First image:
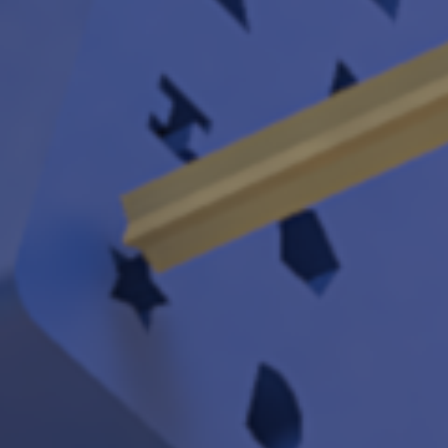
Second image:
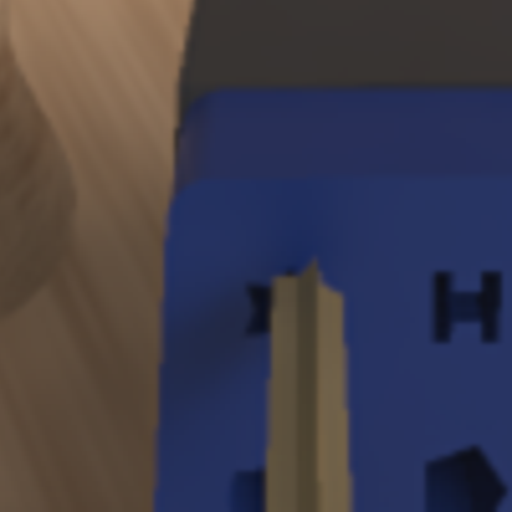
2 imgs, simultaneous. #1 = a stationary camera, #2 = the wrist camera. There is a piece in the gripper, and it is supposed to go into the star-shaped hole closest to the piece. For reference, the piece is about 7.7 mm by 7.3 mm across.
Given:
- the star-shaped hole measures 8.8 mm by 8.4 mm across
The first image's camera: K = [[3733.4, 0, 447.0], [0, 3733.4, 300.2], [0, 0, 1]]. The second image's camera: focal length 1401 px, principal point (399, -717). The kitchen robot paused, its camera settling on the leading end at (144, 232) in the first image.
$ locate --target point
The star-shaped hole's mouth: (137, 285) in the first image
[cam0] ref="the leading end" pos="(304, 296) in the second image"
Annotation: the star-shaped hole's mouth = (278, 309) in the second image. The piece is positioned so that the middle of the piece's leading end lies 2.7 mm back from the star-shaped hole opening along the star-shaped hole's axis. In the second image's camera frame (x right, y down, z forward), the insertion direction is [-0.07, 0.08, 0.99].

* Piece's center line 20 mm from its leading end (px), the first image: (316, 153)
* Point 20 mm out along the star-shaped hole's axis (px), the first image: (307, 208)
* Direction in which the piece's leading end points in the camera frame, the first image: [-0.79, 0.33, 0.52]
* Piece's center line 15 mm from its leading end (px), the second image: (304, 394)
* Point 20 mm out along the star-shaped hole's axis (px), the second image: (273, 445)
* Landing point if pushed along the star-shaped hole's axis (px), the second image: (304, 280)
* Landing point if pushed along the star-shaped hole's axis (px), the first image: (121, 242)
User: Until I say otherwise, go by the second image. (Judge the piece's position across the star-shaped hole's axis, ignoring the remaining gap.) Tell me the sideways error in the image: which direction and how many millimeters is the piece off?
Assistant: Right, 2.8 mm
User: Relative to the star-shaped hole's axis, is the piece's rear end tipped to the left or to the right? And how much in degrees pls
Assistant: 0°
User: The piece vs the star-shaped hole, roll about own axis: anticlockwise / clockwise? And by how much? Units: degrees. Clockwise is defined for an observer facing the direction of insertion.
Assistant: 2° anticlockwise
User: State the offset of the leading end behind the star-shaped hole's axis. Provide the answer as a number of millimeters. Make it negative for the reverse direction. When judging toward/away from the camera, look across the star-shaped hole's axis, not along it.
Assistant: -2.9
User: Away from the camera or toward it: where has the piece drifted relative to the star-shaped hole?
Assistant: Toward it
